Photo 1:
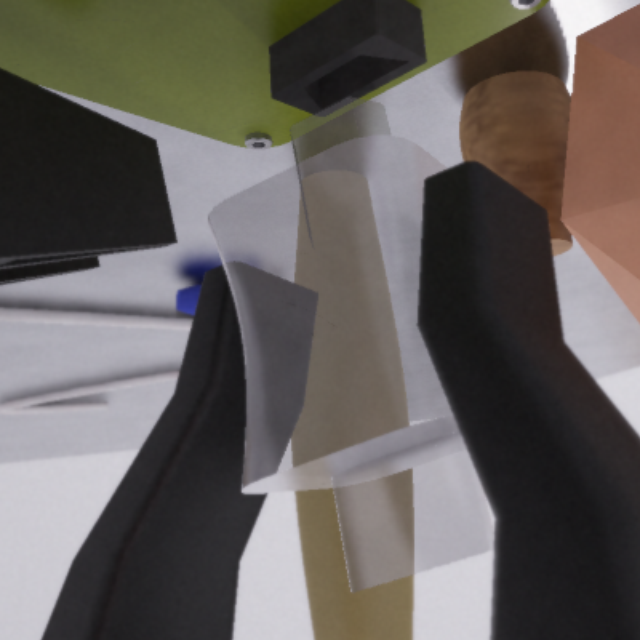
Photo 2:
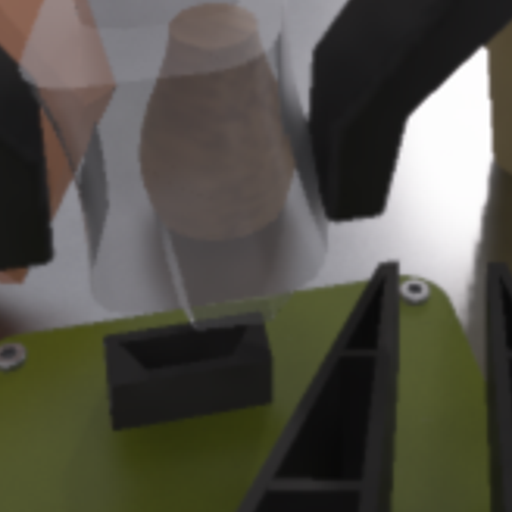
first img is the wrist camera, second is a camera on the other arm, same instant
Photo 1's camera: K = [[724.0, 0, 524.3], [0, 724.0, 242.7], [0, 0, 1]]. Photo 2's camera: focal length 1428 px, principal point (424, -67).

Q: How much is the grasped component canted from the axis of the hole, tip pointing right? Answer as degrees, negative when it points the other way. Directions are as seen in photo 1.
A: -7

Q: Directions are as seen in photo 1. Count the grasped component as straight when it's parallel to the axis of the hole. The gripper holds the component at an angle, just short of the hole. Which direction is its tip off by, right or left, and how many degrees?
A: Left, 7 degrees

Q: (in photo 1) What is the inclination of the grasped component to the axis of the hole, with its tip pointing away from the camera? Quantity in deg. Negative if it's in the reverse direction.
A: +7

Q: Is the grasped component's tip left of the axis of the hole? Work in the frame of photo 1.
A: Yes

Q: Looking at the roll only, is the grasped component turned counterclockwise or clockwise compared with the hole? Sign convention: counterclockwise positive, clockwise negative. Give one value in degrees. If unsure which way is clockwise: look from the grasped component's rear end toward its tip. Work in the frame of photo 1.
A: -14

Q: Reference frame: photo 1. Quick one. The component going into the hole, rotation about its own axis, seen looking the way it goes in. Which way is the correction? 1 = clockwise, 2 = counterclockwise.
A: 2

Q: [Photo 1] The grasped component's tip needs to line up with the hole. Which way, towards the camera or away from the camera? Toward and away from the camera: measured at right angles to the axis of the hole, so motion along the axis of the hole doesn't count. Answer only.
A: Towards

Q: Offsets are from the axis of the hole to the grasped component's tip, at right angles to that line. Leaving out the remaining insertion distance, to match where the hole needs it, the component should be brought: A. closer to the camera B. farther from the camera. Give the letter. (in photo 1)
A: A

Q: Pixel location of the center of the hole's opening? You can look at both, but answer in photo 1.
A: (347, 79)

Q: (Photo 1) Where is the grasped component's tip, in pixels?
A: (329, 117)

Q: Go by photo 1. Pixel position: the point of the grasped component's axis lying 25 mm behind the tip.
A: (358, 260)

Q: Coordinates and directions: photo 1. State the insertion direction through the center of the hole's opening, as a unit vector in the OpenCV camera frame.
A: [-0.14, -0.95, 0.29]

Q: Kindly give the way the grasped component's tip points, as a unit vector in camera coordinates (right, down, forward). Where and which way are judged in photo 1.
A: [-0.27, -0.89, 0.36]

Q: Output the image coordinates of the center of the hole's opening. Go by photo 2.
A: (187, 347)

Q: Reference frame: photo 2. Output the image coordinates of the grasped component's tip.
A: (236, 313)

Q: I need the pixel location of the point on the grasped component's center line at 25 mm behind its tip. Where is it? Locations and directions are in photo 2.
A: (202, 180)

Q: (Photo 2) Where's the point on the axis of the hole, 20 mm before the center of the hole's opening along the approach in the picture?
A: (181, 237)

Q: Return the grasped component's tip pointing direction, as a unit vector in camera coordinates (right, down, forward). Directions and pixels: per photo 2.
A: [0.12, 0.86, 0.49]

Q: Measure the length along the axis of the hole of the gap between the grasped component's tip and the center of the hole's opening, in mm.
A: 2

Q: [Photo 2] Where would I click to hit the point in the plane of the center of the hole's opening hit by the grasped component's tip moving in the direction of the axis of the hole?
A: (236, 325)

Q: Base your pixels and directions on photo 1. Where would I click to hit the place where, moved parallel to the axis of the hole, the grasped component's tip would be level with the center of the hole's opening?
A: (328, 104)

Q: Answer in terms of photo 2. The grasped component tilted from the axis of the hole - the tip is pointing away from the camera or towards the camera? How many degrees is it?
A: 1° away
